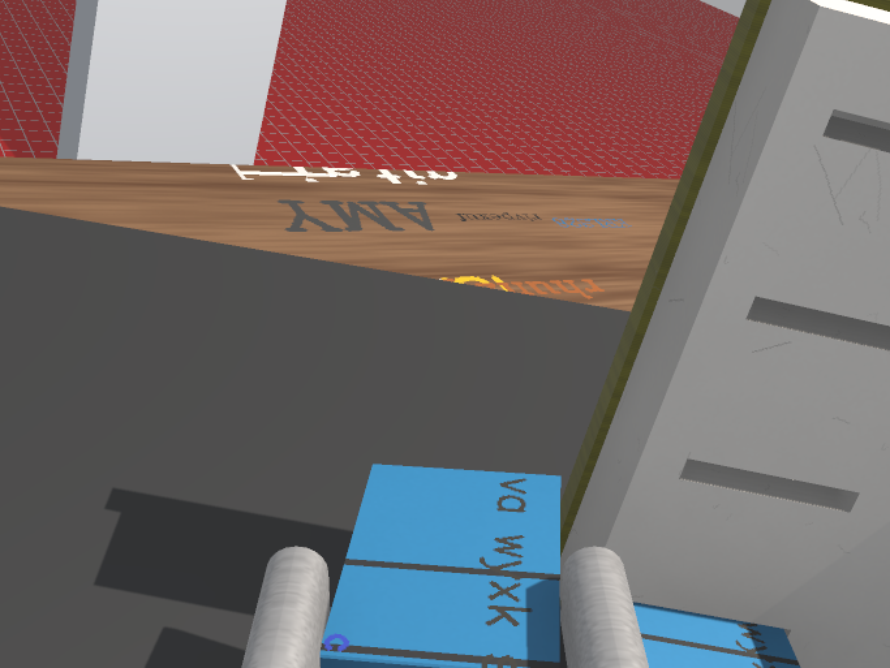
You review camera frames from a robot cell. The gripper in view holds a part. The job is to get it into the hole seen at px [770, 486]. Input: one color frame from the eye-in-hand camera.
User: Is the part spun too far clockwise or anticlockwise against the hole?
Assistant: anticlockwise

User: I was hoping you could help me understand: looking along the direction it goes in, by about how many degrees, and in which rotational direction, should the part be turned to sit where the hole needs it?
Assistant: 15° clockwise

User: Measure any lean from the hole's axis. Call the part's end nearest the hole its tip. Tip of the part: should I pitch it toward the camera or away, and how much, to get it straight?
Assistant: Toward, 3°

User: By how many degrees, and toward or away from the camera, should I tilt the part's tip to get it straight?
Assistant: 3 degrees, toward the camera.

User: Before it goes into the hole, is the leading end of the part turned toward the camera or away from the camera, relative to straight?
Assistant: away

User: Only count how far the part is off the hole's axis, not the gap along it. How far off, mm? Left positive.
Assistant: 37.9 mm

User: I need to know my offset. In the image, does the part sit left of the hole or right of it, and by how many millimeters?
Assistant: Left of it, 37.9 mm

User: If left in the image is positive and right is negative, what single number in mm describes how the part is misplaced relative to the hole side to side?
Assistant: +37.9 mm

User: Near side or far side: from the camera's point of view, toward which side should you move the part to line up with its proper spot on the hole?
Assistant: Far side

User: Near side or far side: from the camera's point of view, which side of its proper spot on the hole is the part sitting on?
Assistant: Near side

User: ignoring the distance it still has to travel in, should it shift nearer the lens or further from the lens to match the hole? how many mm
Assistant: further from the lens, 19.5 mm

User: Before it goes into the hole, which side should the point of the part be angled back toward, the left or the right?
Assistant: It should be angled back toward the left.

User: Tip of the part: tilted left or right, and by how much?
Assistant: Right by 8°

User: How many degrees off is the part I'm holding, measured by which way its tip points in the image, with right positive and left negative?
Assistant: 8°
